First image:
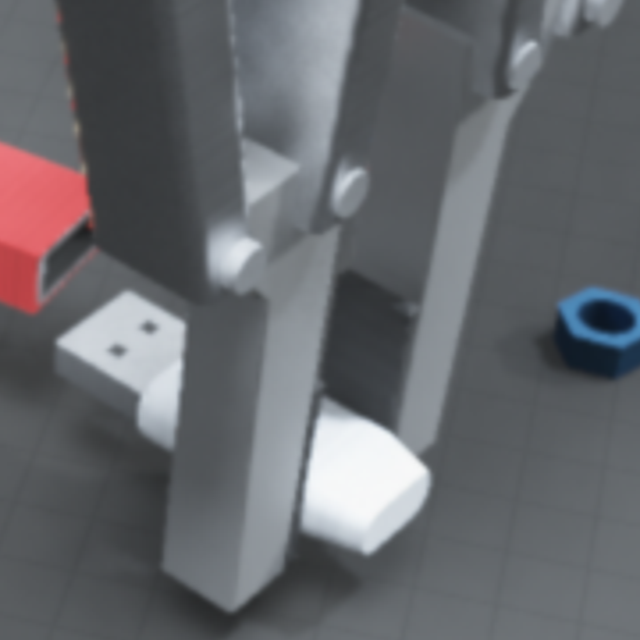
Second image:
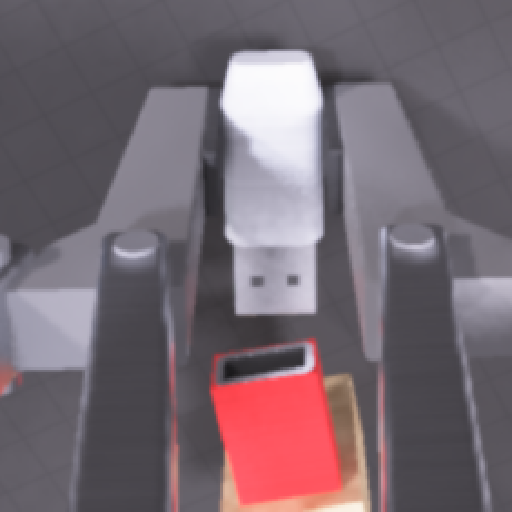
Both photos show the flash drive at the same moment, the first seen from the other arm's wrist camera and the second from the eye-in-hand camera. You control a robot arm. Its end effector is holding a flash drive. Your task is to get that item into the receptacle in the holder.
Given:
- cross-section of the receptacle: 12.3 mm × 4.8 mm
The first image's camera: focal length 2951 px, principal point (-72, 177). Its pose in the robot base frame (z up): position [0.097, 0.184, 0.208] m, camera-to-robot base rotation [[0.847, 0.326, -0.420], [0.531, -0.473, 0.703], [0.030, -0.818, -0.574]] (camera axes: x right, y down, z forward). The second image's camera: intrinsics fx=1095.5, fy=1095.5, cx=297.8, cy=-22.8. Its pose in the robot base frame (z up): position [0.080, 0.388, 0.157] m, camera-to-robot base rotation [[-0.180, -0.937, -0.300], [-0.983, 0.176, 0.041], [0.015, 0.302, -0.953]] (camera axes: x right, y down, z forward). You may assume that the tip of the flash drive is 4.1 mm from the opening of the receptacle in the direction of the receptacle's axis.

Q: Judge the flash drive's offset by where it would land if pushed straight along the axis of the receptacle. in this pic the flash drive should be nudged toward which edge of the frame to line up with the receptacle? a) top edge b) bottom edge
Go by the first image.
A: a
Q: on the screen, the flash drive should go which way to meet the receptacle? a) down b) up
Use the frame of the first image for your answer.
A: b
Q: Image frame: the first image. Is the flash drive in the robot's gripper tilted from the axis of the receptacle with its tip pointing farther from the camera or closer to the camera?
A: Farther
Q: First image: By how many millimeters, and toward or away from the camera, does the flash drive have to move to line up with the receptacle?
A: 3.0 mm toward the camera.
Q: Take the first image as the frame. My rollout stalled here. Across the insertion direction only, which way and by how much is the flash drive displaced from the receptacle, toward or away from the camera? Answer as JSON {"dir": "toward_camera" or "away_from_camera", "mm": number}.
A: {"dir": "away_from_camera", "mm": 3.0}
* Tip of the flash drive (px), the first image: (90, 330)
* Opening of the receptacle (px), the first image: (72, 249)
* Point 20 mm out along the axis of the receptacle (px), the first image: (239, 314)
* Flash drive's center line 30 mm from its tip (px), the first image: (318, 466)
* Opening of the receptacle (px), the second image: (264, 363)
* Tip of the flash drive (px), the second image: (275, 306)
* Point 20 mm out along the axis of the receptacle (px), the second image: (237, 244)
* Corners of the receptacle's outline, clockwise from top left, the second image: (223, 360), (305, 346), (306, 367), (221, 381)
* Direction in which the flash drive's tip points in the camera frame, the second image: [0.01, 0.96, 0.27]
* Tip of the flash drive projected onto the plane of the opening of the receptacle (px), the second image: (280, 329)
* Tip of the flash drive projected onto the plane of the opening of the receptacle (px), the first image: (56, 317)
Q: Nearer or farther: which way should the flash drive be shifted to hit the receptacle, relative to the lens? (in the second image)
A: Nearer
